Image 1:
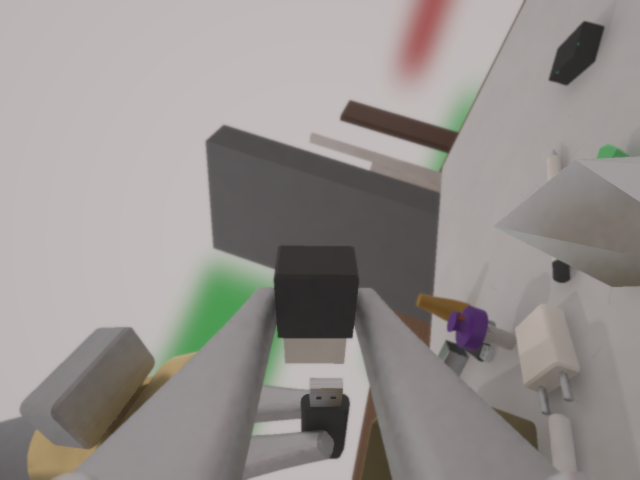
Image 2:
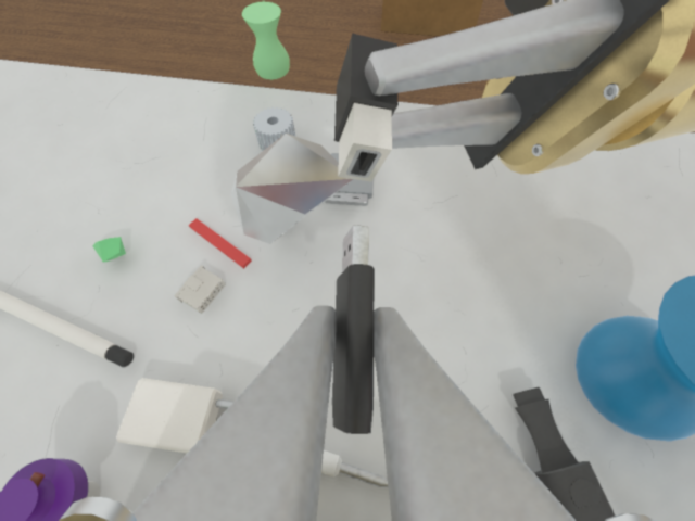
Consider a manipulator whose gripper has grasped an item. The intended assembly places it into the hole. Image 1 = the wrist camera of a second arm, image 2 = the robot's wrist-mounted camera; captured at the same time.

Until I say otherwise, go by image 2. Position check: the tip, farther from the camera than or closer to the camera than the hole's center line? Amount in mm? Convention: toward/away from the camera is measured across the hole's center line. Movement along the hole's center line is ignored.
4.1 mm farther
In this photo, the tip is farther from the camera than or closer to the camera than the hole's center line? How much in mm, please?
4.1 mm farther
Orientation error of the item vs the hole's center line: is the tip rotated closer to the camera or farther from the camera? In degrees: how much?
0.0°
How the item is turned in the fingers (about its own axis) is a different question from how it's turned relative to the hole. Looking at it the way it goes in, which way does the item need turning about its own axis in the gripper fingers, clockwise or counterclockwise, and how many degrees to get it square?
15.0° counterclockwise
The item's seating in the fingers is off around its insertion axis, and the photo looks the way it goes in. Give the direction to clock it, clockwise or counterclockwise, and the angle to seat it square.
counterclockwise, 15.0°
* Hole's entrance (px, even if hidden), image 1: (314, 349)
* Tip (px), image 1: (326, 383)
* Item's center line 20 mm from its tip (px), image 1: (324, 412)
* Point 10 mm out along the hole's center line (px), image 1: (314, 367)
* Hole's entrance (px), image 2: (363, 164)
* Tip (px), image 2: (355, 232)
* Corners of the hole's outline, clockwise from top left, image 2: (360, 150), (378, 153), (365, 175), (349, 173)
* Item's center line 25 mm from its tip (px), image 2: (353, 319)
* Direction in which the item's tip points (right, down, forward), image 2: [0.03, -0.95, 0.30]
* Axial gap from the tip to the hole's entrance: 20.2 mm
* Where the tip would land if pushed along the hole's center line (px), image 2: (356, 171)
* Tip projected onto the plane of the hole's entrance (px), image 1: (328, 347)
